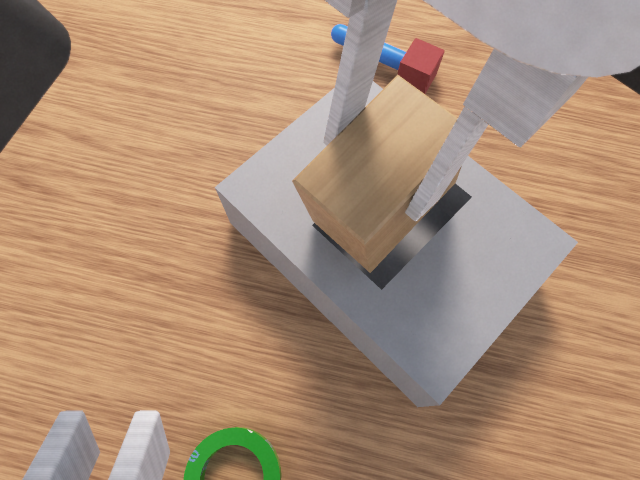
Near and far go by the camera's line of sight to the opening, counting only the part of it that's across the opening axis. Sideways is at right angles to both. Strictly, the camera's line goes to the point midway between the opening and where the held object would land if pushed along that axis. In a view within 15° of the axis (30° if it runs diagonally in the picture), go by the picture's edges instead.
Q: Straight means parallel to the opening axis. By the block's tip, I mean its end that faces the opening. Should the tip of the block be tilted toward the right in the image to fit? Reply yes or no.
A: no
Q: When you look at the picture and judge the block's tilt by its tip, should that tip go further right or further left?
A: The tip should go further left.
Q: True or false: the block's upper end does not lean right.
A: true
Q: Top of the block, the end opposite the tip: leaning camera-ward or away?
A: Camera-ward
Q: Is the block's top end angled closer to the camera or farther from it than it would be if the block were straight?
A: It's angled closer to the camera.
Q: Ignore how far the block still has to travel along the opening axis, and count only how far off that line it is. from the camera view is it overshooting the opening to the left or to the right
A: to the left
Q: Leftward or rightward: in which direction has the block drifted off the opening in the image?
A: Leftward
